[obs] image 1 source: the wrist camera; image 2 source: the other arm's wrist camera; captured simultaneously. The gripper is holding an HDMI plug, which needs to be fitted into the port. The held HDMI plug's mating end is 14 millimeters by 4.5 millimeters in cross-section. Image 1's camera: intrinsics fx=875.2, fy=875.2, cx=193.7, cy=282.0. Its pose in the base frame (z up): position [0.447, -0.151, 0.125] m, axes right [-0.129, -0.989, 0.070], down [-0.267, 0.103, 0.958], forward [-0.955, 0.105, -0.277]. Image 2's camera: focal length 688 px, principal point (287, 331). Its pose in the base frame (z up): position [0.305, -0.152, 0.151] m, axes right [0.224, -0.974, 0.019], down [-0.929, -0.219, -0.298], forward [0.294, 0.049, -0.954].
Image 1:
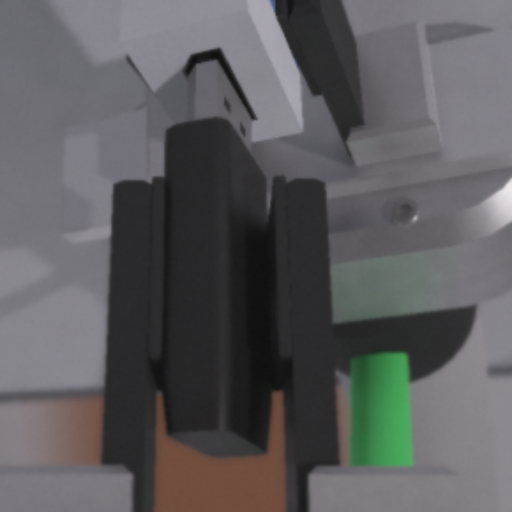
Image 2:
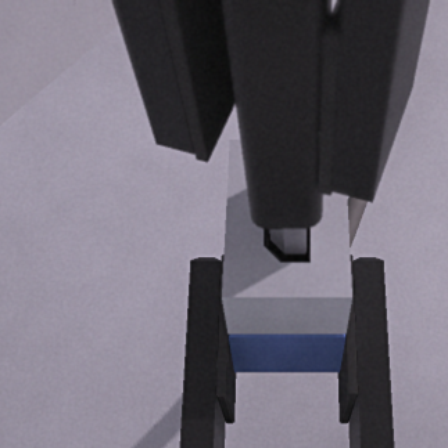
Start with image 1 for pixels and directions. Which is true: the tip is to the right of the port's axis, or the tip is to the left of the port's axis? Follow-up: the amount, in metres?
0.0000 m
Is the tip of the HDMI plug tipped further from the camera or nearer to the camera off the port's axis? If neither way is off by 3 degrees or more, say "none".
nearer
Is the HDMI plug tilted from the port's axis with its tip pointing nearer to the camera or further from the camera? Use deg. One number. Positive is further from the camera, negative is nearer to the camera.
-4
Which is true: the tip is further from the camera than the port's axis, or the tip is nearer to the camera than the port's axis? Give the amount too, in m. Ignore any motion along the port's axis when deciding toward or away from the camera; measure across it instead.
nearer, 0.0004 m
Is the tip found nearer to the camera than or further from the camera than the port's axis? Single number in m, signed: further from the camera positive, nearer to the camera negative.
-0.0004
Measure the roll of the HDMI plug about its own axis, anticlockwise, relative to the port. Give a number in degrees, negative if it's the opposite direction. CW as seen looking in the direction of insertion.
0
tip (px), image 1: (218, 92)
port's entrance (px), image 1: (217, 90)
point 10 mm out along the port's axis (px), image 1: (218, 156)
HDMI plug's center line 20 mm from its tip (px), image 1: (218, 235)
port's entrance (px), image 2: (287, 213)
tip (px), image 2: (288, 208)
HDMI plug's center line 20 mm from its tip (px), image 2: (283, 100)
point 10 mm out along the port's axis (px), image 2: (287, 161)
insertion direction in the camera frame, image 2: [0.00, 0.46, 0.89]
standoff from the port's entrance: 0.0006 m
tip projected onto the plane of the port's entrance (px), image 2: (288, 211)
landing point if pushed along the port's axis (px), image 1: (218, 88)
